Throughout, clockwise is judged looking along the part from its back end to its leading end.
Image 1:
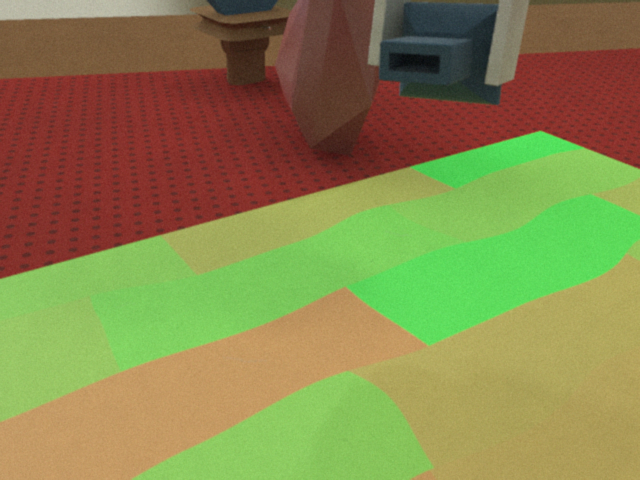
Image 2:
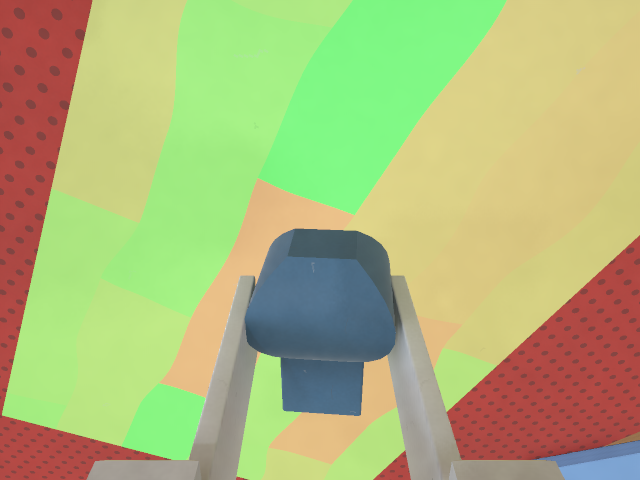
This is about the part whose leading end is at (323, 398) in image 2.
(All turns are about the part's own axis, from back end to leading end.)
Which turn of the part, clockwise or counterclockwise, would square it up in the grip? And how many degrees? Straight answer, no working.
Counterclockwise, 5 degrees
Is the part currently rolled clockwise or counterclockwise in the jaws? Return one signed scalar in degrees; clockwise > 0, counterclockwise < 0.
5
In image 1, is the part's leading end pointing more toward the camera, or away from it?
Toward
